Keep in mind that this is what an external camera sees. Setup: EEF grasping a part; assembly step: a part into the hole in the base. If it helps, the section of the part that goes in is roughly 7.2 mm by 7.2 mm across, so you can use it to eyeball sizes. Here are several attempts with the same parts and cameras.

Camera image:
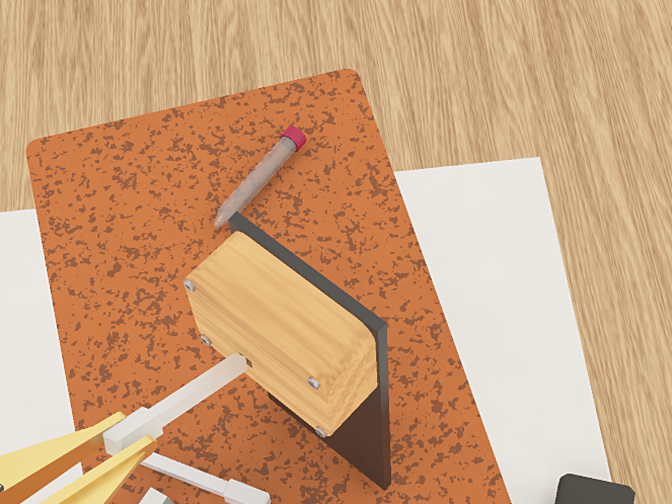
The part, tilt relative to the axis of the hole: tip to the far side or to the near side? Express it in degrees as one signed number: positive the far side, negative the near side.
23
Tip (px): (240, 361)
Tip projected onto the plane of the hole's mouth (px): (243, 358)

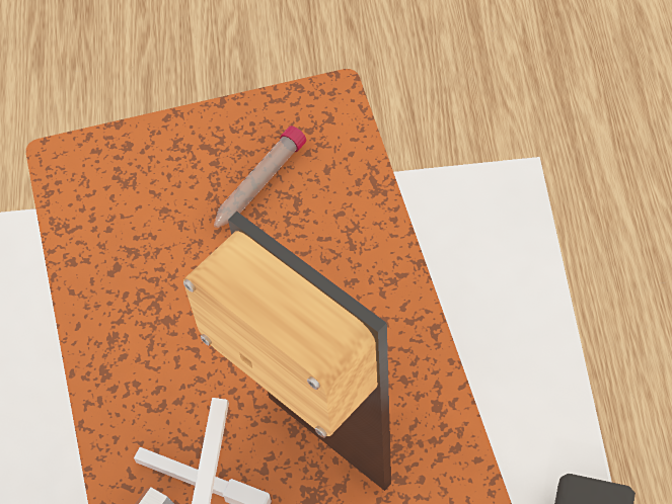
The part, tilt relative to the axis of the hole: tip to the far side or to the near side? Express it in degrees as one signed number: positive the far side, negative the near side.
5
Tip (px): (220, 400)
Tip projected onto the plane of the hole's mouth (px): (249, 372)

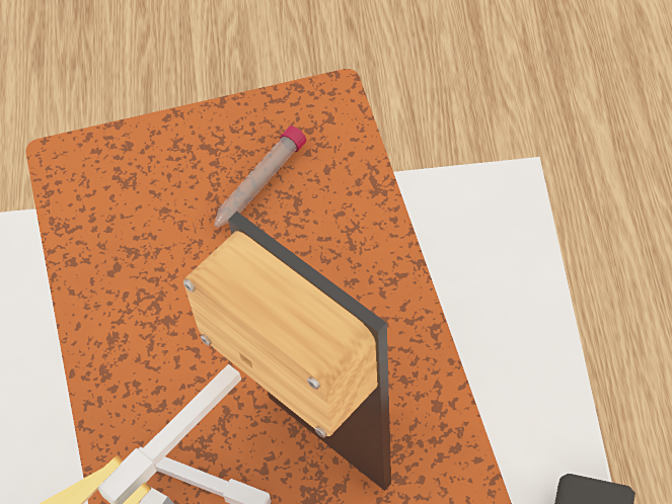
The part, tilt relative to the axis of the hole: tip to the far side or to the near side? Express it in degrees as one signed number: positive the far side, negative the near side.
0
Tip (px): (234, 371)
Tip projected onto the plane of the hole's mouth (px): (246, 360)

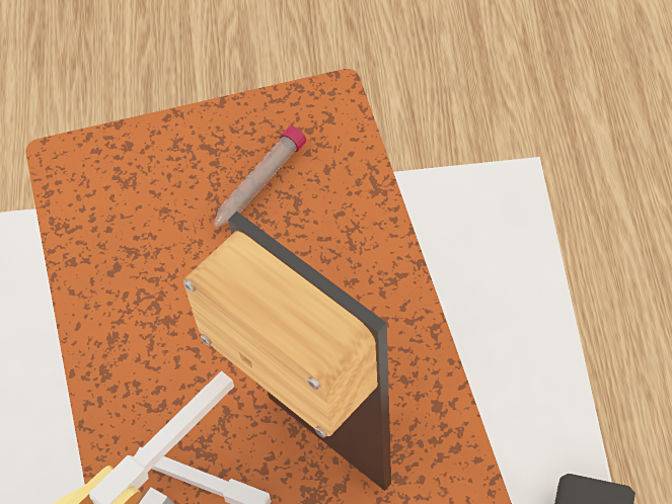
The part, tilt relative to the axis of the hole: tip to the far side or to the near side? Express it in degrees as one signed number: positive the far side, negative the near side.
0
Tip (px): (227, 378)
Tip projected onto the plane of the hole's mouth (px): (246, 360)

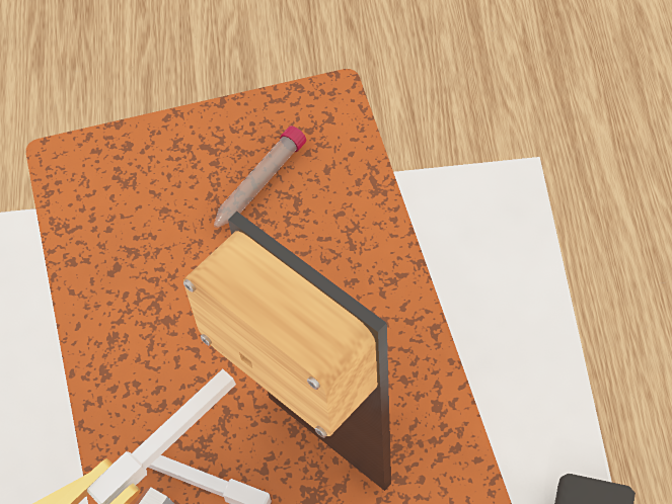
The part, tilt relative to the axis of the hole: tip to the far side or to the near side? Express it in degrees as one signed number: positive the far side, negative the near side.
-5
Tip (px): (229, 376)
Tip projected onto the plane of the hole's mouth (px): (245, 360)

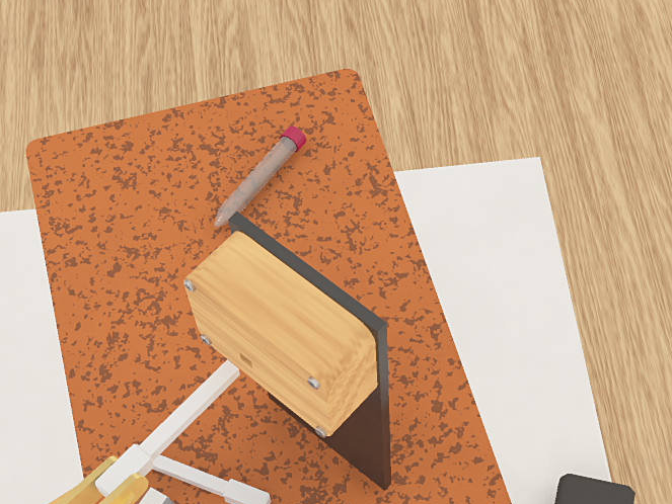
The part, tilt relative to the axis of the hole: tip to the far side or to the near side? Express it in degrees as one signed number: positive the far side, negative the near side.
0
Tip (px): (233, 367)
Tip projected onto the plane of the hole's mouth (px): (245, 356)
